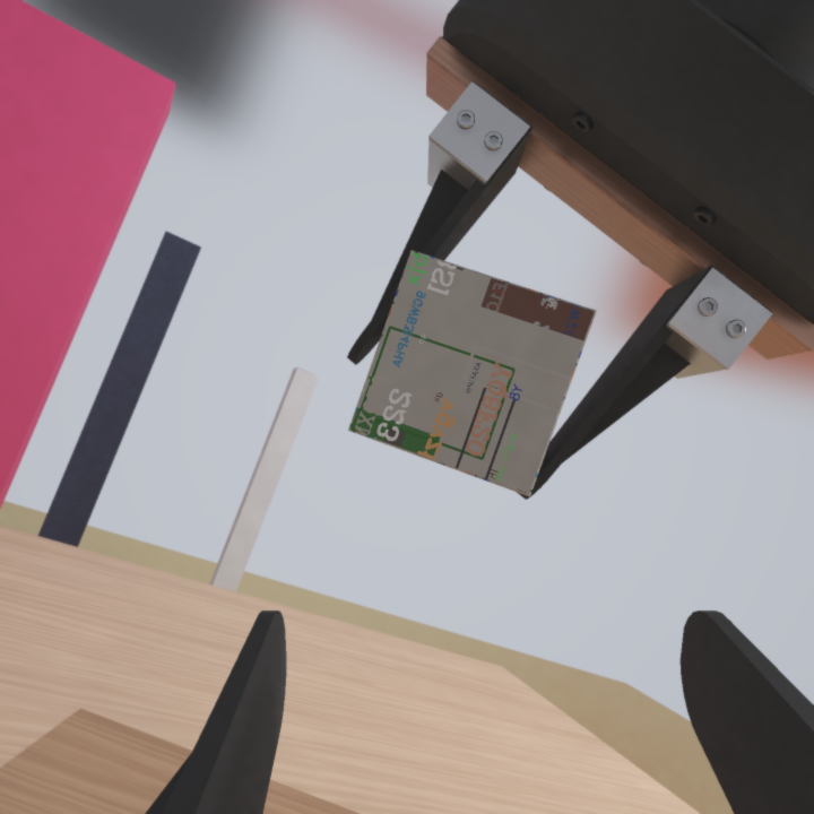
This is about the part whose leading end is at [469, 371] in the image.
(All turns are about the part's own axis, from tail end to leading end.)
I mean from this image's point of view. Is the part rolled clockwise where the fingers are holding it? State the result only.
no
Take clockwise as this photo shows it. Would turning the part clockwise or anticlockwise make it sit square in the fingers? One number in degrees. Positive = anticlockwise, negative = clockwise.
-19
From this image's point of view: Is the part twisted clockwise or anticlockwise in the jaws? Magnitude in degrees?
anticlockwise, 19 deg
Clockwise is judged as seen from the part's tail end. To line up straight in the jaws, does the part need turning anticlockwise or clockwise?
anticlockwise
